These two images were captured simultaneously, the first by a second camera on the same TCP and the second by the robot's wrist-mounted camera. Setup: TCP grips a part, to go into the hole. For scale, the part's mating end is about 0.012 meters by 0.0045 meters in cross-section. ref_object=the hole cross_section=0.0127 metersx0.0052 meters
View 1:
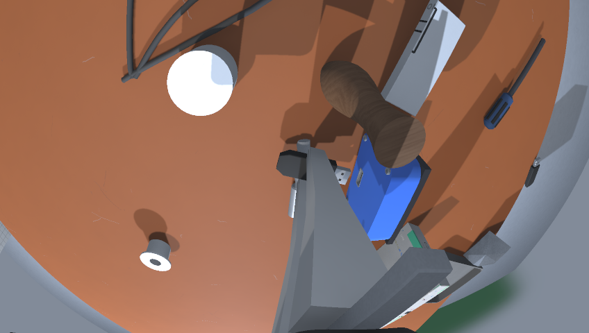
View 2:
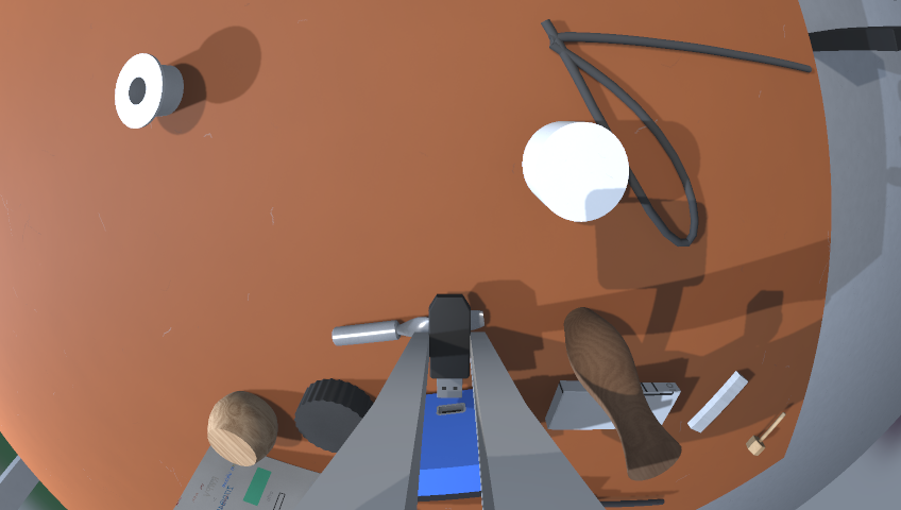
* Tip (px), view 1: [347, 176]
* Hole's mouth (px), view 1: [359, 177]
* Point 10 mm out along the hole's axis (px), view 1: [347, 177]
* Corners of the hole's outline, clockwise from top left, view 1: [360, 168], [362, 172], [358, 186], [356, 182]
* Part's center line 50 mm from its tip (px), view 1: [280, 161]
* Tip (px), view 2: [449, 395]
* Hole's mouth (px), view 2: [451, 409]
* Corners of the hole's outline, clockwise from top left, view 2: [438, 406], [463, 404], [463, 411], [438, 413]
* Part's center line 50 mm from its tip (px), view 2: [449, 299]
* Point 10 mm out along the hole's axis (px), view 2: [447, 394]
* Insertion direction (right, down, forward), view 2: [0.16, 0.92, 0.36]
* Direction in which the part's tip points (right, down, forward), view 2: [0.00, 0.97, 0.25]
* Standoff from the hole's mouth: 0.0098 m
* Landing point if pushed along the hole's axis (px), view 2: [452, 409]
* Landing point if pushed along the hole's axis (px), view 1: [360, 176]
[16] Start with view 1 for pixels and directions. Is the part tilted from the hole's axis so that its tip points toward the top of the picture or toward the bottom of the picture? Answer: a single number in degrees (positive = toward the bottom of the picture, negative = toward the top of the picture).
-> 12
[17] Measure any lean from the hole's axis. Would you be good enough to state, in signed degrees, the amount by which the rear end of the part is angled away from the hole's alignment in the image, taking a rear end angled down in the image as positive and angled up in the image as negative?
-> -12°
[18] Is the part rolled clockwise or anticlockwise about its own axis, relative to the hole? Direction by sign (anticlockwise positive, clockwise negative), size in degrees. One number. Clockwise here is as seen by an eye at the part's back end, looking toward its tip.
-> 1
